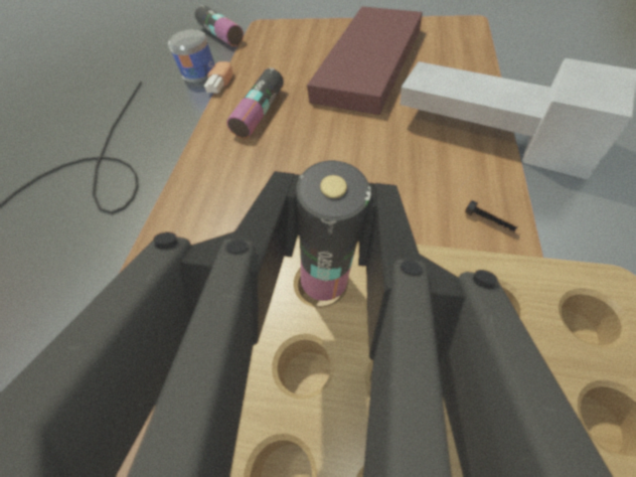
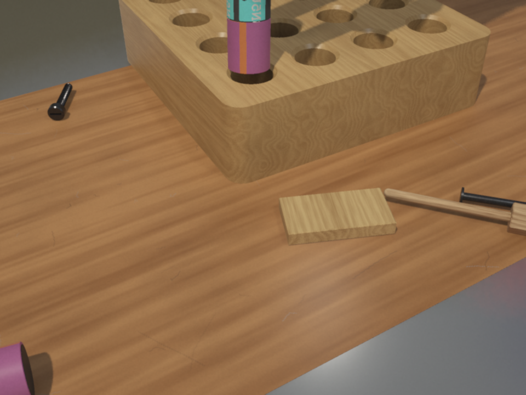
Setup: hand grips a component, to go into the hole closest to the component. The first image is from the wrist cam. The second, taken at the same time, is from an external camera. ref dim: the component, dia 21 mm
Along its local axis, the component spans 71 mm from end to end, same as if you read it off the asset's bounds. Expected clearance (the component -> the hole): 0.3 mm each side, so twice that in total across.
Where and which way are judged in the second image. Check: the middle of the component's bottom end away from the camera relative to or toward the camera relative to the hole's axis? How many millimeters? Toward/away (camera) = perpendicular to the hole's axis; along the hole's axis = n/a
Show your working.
The second image: tip at [248, 67], hole at [251, 71]
The first image: tip at [324, 278], hole at [320, 281]
Let g be the gap along the axis, d the offset away from the second image's camera, and s the offset to the right in the second image
s ≈ -1.4 mm
In the second image it looks 2.0 mm out along the axis: 0.88 g + 0.47 d = 2.0
In the first image it looks 0.9 mm out along the axis: 0.47 g - 0.65 d - 0.59 s = 0.9
Solving: g = 1.7 mm, d = 1.1 mm
So: away, 1.1 mm
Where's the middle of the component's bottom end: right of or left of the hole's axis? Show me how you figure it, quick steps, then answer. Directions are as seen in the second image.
Tip at [248, 67], hole at [251, 71]
Gap along the axis ≈ 1.7 mm
Pushed straight in, it lands at [249, 70]
Its miss has a component of 2.9 px left
Scale that way ≈ 2.0 px/mm
Offset = 2.9 / 2.0 = 1.4 mm
So: left
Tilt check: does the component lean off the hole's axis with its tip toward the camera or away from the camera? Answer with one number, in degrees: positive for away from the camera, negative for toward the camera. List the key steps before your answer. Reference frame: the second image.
If it were straight, the component would be seen about 62° from end-on
It's seen about 72° from end-on
Its top leans 72 - 62 = 10° away from the camera, so its tip points toward the camera
So: -10
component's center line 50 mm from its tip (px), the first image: [329, 223]
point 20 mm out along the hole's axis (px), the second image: [251, 34]
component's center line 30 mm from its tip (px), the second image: [248, 6]
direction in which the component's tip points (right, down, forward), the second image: [-0.01, 0.87, 0.49]
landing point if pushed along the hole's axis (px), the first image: [324, 280]
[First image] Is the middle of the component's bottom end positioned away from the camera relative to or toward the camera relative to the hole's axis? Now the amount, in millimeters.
away, 0.2 mm
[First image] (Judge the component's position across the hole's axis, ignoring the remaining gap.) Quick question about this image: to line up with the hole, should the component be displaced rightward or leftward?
It should be displaced leftward.
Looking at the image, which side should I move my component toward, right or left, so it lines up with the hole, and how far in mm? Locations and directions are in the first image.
Left, 1.8 mm
